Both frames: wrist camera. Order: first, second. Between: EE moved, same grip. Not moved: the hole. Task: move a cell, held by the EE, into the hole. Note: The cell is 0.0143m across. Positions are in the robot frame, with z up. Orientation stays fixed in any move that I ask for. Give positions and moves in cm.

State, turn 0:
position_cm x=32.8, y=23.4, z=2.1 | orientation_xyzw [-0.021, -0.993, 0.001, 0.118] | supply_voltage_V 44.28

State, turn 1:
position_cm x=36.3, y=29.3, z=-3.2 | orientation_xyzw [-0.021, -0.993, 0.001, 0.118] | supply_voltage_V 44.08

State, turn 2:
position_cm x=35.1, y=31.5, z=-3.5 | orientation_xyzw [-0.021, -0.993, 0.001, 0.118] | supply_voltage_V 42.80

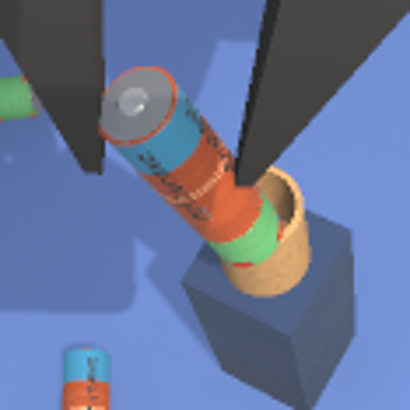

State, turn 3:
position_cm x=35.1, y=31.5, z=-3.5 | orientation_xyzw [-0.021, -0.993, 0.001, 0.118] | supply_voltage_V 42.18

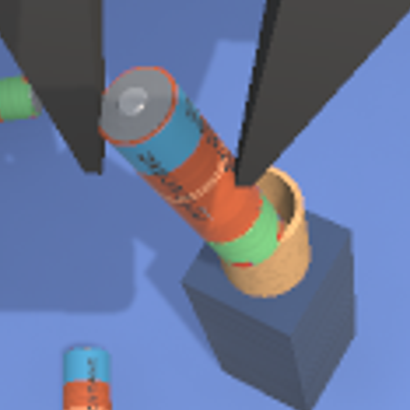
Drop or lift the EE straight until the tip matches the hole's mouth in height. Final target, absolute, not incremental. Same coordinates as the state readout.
x=35.1, y=31.5, z=-3.8

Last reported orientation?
[-0.021, -0.993, 0.001, 0.118]

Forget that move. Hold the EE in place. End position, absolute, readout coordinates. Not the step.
x=35.1, y=31.5, z=-3.5
